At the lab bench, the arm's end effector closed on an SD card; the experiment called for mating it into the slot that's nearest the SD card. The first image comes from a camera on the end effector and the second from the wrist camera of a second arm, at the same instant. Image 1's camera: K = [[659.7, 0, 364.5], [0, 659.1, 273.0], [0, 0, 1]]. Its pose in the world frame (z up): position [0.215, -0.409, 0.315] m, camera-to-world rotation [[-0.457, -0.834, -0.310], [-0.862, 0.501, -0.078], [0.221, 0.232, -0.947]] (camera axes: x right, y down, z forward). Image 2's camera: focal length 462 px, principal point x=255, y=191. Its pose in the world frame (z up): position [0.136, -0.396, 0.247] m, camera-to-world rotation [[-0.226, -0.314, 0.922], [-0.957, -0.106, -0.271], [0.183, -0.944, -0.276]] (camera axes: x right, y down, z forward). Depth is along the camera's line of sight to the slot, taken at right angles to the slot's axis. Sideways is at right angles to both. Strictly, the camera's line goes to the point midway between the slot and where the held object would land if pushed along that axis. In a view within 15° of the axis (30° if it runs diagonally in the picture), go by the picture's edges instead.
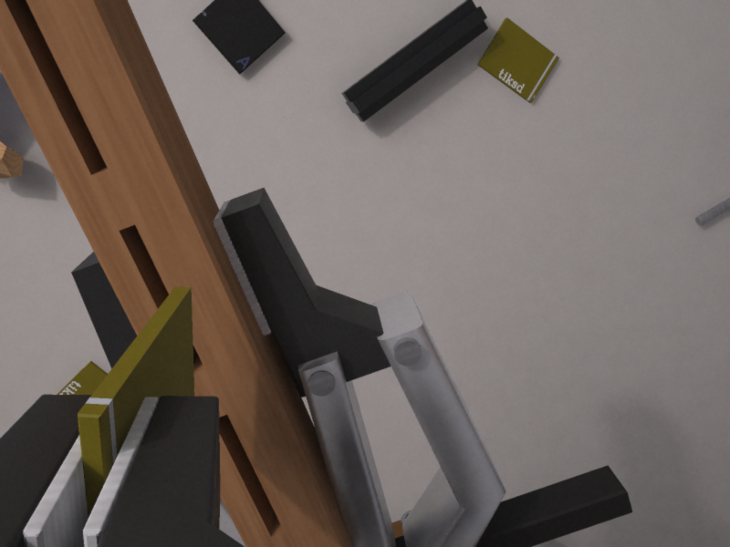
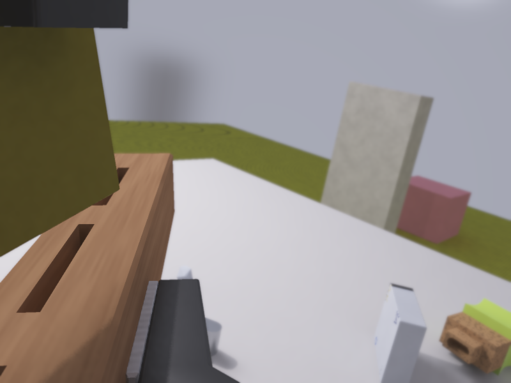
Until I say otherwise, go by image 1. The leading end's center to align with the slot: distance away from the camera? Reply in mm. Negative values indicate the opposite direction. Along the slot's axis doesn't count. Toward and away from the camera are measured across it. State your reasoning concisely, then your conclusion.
Image 1: leading end at x=186, y=366, slot at x=163, y=302
Image 2: leading end at x=50, y=224, slot at x=62, y=259
Let g be the gap along the axis, d the offset away from image 1's camera, and s the offset to the right in image 1
s ≈ 6.8 mm
In image 1 it looks 6.2 mm out along the axis: 0.41 g + 0.91 d - 0.08 s = 6.2
In image 2 it looks 4.0 mm out along the axis: 0.9 g - 0.17 d - 0.39 s = 4.0
Solving: g = 8.1 mm, d = 3.8 mm
=> -3.8

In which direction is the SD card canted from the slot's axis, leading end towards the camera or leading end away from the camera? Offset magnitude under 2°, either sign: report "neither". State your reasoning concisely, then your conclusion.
Leading end at x=186, y=366
10 mm back along its center line: x=166, y=404
If it were straight, that would be at x=172, y=402
The difference has a component of 4.2 px away from the camera
At about 7.16 px/mm, that's 4.2 / 7.16 = 0.6 mm
Its rear end leans asin(0.6 / 10) = 3° that way, so its leading end points towards the camera
=> Towards

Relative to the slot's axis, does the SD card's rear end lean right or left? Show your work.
Leading end at x=186, y=366
10 mm back along its center line: x=166, y=404
If it were straight, that would be at x=172, y=402
The difference has a component of 4.6 px left
At about 8.14 px/mm, that's 4.6 / 8.14 = 0.6 mm
Its rear end leans asin(0.6 / 10) = 3° that way, so its leading end points right
=> Left

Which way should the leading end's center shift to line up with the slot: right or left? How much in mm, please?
6.8 mm left

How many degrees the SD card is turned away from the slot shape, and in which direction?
23° clockwise

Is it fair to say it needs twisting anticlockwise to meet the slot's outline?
Yes

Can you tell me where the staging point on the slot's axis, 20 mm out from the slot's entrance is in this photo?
x=127, y=362

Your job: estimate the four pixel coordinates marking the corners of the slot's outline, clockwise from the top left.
x=118, y=230, x=135, y=224, x=205, y=369, x=190, y=374

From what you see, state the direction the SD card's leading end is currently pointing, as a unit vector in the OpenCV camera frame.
[0.00, -0.34, 0.94]

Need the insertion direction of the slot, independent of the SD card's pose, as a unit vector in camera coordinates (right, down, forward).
[-0.08, -0.31, 0.95]

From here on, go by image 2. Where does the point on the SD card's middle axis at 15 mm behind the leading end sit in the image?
x=20, y=86

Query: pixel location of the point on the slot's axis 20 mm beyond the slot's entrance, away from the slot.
x=44, y=106

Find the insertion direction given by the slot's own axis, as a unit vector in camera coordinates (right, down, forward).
[-0.02, 0.95, 0.32]

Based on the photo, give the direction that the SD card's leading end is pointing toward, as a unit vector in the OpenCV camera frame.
[0.06, 0.95, 0.32]

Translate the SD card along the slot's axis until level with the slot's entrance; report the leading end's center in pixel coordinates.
x=58, y=289

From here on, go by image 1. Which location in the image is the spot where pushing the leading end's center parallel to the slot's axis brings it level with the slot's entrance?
x=196, y=342
